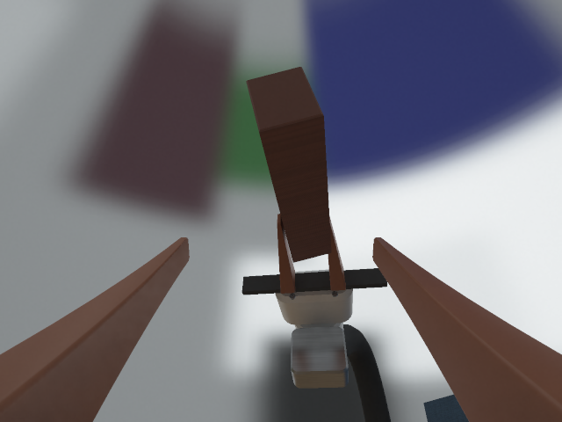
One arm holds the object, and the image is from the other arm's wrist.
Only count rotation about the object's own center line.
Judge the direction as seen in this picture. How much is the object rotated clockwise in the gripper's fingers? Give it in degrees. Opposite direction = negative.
-12
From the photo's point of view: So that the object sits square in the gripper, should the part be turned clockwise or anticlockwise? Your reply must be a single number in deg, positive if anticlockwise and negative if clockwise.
-12
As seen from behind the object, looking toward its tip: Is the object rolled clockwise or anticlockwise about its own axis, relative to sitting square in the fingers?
clockwise
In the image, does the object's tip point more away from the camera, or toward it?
toward
